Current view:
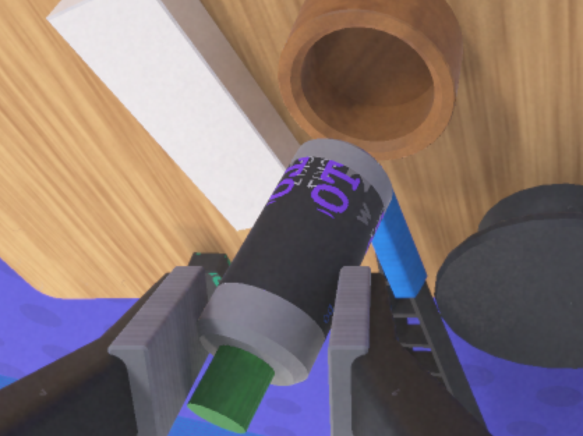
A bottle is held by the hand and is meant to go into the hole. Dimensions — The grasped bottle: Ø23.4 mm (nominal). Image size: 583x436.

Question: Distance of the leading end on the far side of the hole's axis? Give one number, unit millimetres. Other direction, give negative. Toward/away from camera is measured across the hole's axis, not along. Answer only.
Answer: 4
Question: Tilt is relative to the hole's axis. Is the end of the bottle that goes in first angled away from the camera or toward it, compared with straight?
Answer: toward
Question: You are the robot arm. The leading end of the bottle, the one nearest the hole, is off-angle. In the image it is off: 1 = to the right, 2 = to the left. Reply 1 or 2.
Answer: 1
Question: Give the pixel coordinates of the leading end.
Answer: (347, 170)
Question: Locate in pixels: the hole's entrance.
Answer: (365, 94)
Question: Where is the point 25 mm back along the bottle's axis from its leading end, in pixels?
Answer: (300, 258)
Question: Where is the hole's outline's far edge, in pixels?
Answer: (351, 142)
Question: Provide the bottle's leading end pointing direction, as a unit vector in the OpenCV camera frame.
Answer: [0.36, -0.81, 0.47]
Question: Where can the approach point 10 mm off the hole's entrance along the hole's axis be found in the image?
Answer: (357, 121)
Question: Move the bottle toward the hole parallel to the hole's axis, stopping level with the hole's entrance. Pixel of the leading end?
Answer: (364, 108)
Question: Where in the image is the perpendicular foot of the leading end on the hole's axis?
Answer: (347, 156)
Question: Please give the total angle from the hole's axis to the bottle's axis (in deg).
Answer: 13.0
